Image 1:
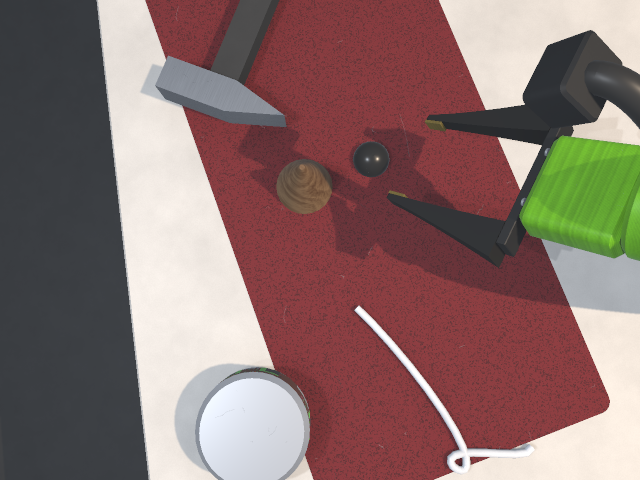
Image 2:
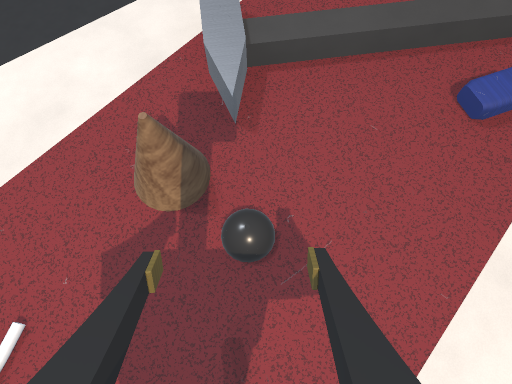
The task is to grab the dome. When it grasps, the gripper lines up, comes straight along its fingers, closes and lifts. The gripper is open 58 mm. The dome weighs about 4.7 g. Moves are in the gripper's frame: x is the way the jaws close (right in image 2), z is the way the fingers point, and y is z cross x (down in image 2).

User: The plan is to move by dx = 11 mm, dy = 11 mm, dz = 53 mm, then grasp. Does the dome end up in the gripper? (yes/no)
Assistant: no
